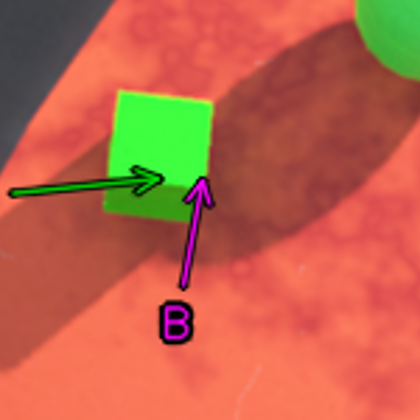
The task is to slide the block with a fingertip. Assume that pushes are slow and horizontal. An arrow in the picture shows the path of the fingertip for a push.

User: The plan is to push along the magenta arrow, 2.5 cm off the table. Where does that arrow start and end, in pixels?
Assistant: From (183, 285) to (202, 180)

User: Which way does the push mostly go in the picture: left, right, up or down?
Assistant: up

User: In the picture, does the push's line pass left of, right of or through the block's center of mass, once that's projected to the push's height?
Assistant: Right of it

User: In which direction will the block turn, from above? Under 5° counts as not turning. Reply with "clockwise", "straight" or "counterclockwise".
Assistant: counterclockwise
